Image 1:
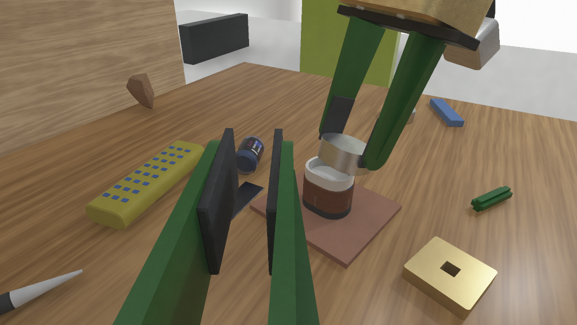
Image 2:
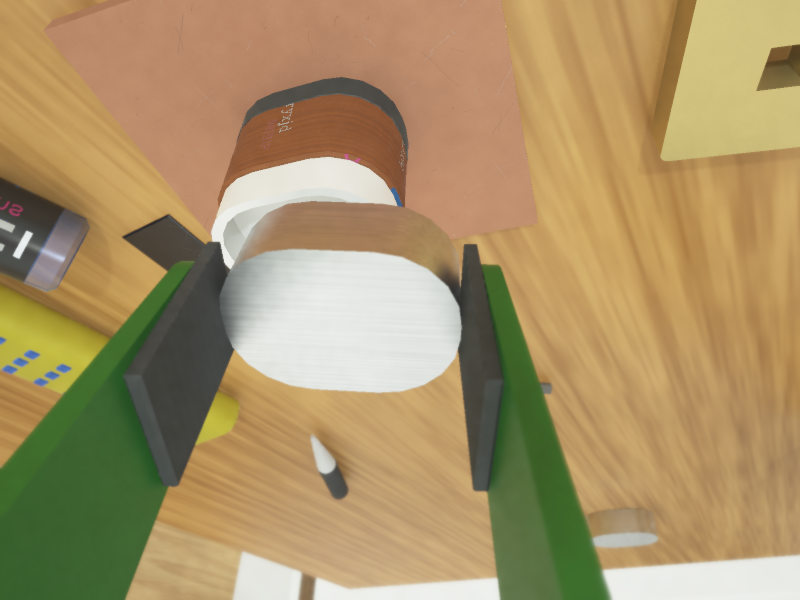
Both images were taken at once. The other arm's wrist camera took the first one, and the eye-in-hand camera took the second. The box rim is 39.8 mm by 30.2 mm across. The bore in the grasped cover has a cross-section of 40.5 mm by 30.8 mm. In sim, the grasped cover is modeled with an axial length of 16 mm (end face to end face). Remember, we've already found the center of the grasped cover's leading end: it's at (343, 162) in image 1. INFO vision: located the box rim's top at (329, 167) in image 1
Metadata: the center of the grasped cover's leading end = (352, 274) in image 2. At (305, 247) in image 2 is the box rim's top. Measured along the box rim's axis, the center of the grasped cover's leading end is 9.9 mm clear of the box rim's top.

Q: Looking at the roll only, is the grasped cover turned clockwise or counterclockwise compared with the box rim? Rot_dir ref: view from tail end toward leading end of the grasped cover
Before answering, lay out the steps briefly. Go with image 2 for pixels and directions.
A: Across its leading end, its midline runs from (246, 270) to (459, 279)
Matched to the box rim, that would run from (256, 294) to (457, 253)
So it's rolled about 17° clockwise
Answer: Clockwise
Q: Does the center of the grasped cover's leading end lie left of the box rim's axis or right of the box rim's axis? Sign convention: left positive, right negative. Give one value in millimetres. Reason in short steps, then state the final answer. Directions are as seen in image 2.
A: Leading end at (352, 274), box rim at (305, 247)
Gap along the axis ≈ 9.9 mm
Pushed straight on, it lands at (356, 238)
Its miss has a component of 49.4 px right
Scale that way ≈ 4.74 px/mm
Offset = 49.4 / 4.74 = 10.4 mm
Answer: -10.4
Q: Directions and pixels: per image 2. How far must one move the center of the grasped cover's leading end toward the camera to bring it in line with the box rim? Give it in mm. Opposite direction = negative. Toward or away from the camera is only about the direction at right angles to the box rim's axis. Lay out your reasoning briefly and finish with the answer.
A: Image 2: leading end at (352, 274), box rim at (305, 247)
Image 1: leading end at (343, 162), box rim at (329, 167)
Let g be the gap along the axis, d the offset away from image 2's camera, and s the offset to the right in image 2
s ≈ 10.4 mm
In image 2 it looks 3.6 mm out along the axis: 0.75 g + 0.66 d - 0.04 s = 3.6
In image 1 it looks 4.8 mm out along the axis: 0.85 g - 0.26 d - 0.47 s = 4.8
Solving: g = 9.8 mm, d = -5.1 mm
Answer: -5.1
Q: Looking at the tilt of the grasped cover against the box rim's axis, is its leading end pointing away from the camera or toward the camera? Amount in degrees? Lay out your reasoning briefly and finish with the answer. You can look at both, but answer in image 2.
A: If it were straight, the grasped cover would be seen about 50° from end-on
It's seen about 38° from end-on
Its tail end leans 50 - 38 = 12° toward the camera, so its leading end points away from the camera
Answer: 12° away
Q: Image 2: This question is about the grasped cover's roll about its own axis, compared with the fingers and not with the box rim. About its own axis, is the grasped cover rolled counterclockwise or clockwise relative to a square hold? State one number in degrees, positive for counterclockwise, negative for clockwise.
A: 0
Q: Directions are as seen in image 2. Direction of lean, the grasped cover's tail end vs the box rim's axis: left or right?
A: Left
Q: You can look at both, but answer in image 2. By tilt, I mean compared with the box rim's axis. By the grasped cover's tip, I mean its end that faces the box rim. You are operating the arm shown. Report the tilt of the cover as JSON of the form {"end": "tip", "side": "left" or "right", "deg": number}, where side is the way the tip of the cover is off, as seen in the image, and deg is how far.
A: {"end": "tip", "side": "right", "deg": 5}
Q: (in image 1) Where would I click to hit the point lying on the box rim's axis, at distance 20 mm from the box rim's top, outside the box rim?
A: (332, 145)
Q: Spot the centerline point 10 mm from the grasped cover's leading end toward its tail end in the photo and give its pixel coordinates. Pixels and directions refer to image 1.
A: (346, 150)
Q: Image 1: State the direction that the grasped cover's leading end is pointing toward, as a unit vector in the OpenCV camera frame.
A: [-0.19, 0.90, 0.38]
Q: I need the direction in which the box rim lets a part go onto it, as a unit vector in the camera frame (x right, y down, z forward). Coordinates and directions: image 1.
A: [-0.02, 0.85, 0.53]
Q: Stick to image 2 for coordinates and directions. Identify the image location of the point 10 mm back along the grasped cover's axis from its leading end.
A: (344, 307)
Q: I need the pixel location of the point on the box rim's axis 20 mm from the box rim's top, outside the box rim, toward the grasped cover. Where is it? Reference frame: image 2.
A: (290, 322)
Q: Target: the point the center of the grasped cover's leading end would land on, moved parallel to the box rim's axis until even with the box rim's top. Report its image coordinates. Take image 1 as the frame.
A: (341, 173)
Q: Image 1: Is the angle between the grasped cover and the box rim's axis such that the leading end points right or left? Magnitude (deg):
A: 8° left
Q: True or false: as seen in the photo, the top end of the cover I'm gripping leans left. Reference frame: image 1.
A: False
